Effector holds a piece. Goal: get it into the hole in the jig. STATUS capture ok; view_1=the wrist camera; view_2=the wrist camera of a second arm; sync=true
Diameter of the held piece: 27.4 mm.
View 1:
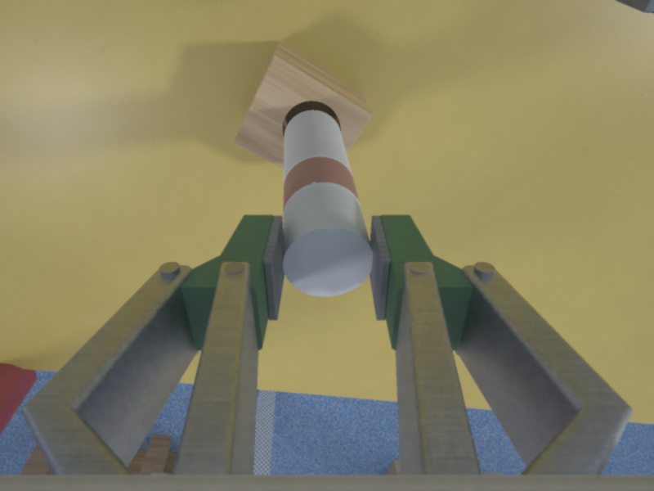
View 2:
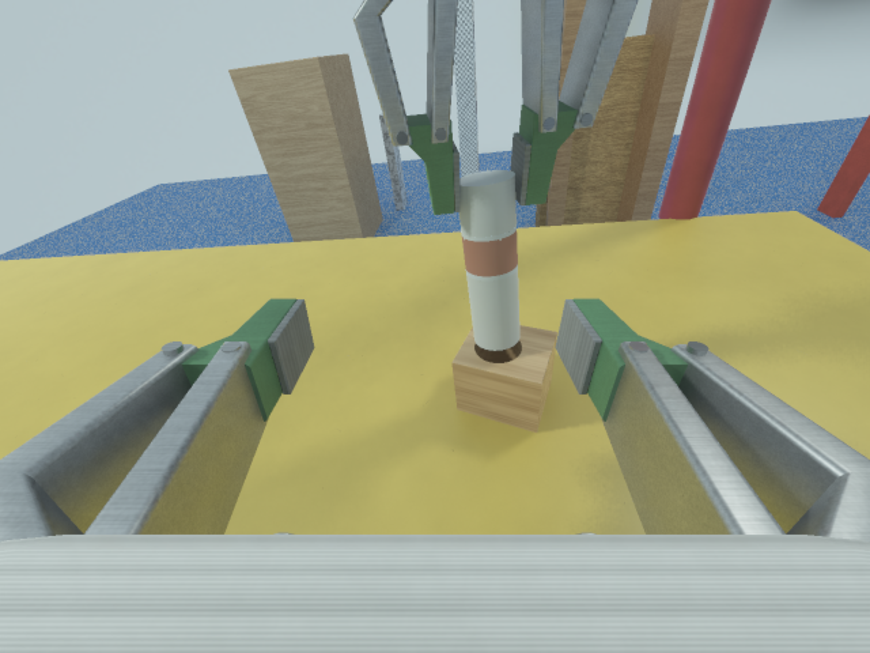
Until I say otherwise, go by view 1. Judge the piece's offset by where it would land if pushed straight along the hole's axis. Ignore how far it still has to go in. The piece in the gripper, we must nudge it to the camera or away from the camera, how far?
To the camera, 1 mm.
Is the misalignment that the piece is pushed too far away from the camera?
Yes
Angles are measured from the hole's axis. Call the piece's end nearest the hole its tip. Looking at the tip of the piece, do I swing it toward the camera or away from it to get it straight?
Away
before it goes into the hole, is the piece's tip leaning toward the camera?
yes
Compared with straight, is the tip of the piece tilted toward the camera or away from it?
The tip is tilted 4° toward the camera.
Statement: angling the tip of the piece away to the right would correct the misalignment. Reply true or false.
true
